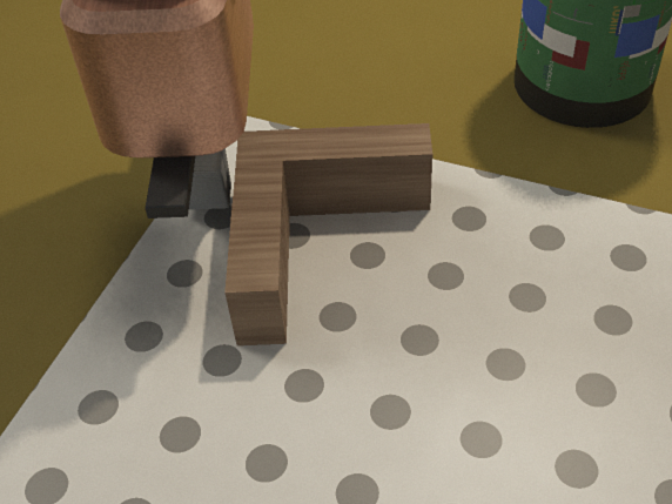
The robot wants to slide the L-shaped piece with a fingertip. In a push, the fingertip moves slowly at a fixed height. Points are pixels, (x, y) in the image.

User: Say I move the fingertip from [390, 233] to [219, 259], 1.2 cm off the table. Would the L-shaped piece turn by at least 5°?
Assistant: Yes.
